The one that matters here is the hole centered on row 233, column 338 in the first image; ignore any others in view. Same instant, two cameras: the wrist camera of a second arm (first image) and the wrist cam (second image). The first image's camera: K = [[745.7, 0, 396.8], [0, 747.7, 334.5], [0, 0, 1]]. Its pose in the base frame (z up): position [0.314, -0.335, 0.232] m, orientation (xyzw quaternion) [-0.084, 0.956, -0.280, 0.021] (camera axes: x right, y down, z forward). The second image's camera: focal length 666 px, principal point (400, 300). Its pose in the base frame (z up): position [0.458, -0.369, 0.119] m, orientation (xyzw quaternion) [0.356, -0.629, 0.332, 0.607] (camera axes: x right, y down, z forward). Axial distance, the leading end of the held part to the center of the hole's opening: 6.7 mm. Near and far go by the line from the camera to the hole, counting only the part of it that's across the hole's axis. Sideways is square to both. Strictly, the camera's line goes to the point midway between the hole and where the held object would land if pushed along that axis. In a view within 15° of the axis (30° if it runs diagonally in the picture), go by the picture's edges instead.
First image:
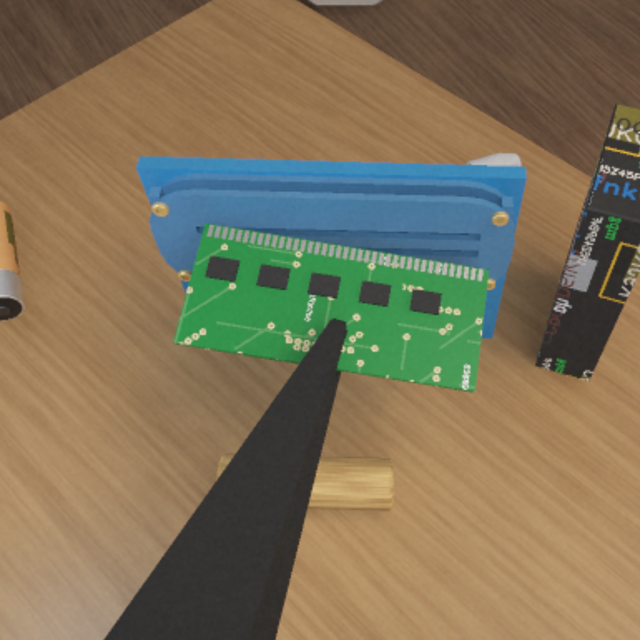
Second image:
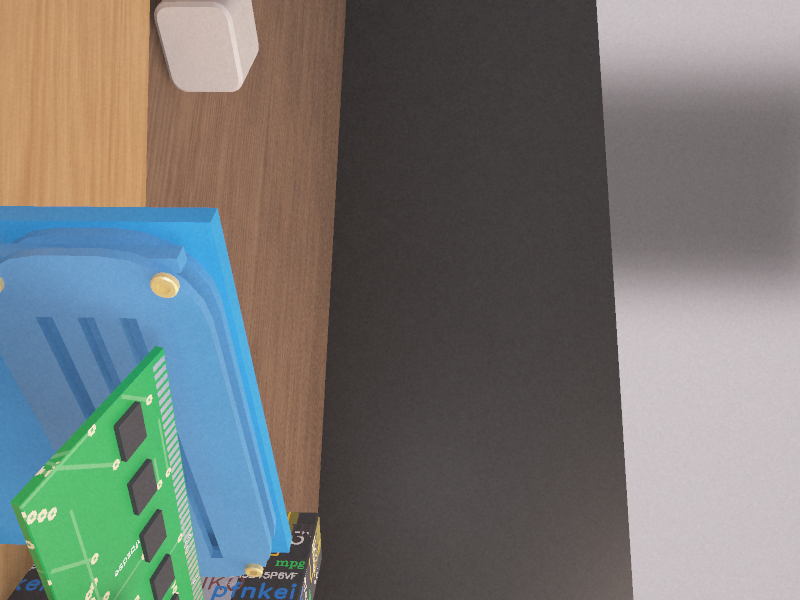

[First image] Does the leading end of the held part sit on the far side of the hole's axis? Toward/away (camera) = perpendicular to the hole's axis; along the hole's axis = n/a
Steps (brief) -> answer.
The first image: leading end at (347, 247), hole at (338, 233)
The second image: leading end at (184, 495), hole at (180, 460)
Let g be the gap along the axis, d the offset away from the first image's camera, and s the offset to the right in the first image
s ≈ 2.9 mm
In the first image it looks 3.5 mm out along the axis: 0.77 g + 0.64 d - 0.01 s = 3.5
In the second image it looks 3.2 mm across the axis (right is positive): -0.95 d + 0.31 s = 3.2
Solving: g = 6.6 mm, d = -2.4 mm
Final answer: No

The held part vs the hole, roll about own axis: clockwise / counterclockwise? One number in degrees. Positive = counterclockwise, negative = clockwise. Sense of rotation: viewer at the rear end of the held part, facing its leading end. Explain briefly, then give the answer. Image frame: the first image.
Across its leading end, its midline runs from (212, 225) to (482, 269)
Matched to the hole, that would run from (214, 230) to (483, 265)
So it's rolled about 4° clockwise
Final answer: -4

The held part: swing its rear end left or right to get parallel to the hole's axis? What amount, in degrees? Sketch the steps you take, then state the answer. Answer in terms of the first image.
Leading end at (347, 247)
20 mm back along its center line: (335, 312)
If it were straight, that would be at (342, 306)
The difference has a component of 7.0 px left
At about 3.74 px/mm, that's 7.0 / 3.74 = 1.9 mm
Its rear end leans asin(1.9 / 20) = 5° that way, so its leading end points right
Final answer: Right, 5 deg

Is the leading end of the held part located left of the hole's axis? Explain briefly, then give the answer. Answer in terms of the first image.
Leading end at (347, 247), hole at (338, 233)
Gap along the axis ≈ 6.7 mm
Pushed straight in, it lands at (349, 229)
Its miss has a component of 10.0 px right
Scale that way ≈ 3.51 px/mm
Offset = 10.0 / 3.51 = 2.8 mm
Final answer: No

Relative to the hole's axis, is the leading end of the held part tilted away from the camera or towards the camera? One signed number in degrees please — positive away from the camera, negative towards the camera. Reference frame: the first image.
-13

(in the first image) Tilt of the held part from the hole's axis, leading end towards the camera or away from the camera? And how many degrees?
Towards, 13 deg
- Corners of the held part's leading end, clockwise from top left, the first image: (211, 223), (483, 268), (482, 270), (212, 226)
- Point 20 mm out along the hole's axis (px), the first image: (333, 290)
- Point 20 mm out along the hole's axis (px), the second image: (150, 546)
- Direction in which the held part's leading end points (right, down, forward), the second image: [0.25, -0.53, 0.81]
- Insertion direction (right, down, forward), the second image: [0.04, -0.64, 0.76]
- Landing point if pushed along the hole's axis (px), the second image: (193, 469)

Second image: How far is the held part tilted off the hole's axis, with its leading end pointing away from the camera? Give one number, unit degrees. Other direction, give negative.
1

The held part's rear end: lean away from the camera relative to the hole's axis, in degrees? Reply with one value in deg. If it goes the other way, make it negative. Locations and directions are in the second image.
-1
